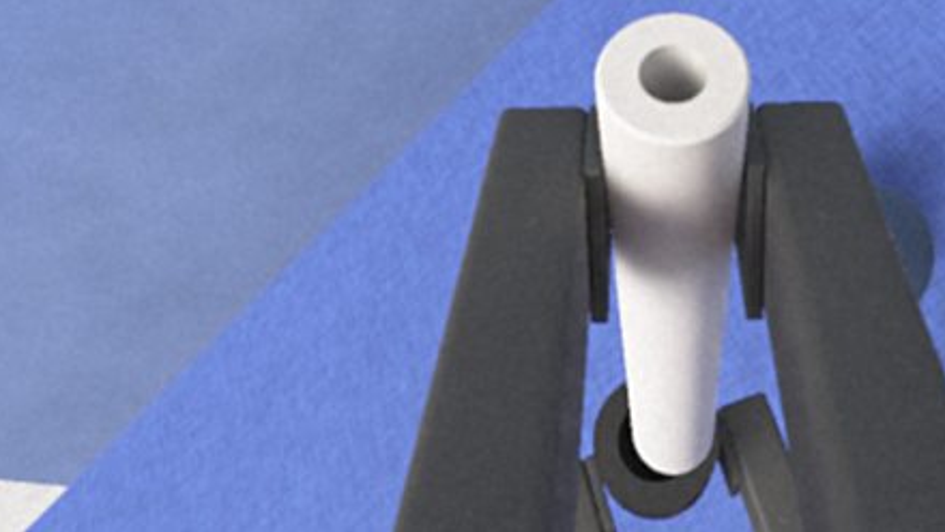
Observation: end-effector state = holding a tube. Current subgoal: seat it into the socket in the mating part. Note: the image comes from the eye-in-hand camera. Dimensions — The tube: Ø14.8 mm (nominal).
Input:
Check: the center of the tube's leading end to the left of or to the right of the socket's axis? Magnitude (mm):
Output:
3.4 mm right
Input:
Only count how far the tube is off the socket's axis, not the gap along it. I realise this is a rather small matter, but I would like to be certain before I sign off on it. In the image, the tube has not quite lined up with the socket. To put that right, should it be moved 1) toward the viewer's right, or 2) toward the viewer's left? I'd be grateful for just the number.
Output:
2
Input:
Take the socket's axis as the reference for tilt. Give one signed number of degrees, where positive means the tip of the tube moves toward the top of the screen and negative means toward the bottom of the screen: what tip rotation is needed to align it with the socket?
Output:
7
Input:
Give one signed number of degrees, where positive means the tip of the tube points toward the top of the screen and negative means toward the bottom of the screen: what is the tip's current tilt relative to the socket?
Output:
-7
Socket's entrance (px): (655, 440)
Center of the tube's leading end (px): (673, 430)
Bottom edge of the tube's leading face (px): (674, 473)
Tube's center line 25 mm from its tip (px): (673, 389)
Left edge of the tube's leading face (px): (633, 430)
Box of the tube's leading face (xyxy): [633, 389, 713, 473]
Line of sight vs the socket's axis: 7°
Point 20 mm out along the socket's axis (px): (655, 424)
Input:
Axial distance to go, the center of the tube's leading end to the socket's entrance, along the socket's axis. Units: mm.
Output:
Hard to tell when looking along the axis: roughly 0 to 19 mm. A look from the side would settle it.
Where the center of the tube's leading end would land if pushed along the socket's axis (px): (672, 439)
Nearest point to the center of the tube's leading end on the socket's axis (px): (655, 431)
